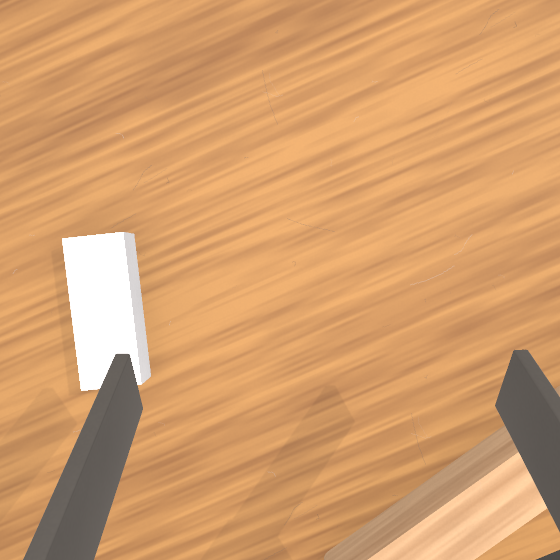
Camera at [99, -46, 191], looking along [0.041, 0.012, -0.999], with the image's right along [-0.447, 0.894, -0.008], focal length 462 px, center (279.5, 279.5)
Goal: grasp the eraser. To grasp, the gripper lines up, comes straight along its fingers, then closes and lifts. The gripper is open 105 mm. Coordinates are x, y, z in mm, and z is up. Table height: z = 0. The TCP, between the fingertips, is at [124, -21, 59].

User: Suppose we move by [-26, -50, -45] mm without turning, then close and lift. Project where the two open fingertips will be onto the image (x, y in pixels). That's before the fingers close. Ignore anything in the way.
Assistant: [87, 231] and [362, 227]

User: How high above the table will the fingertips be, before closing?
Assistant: 14 mm

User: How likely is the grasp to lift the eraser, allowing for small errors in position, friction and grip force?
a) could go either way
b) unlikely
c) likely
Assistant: b

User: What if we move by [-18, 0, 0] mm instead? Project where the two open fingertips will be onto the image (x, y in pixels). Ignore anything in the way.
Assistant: [165, 324] and [531, 321]

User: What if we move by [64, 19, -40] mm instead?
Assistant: [142, 522] and [417, 520]

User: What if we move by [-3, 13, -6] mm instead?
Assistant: [186, 386] and [534, 382]

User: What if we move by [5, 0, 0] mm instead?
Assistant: [129, 396] and [493, 393]
